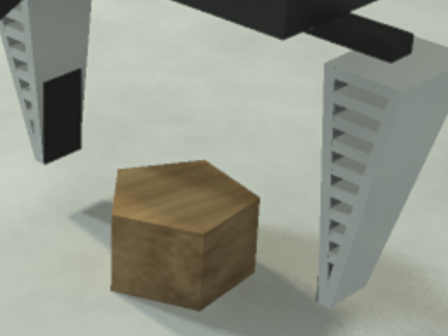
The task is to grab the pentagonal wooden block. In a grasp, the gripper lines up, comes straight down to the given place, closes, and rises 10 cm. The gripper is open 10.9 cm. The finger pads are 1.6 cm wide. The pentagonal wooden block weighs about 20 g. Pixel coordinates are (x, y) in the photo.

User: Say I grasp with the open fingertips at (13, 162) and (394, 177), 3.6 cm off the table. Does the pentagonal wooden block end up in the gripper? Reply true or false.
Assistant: false
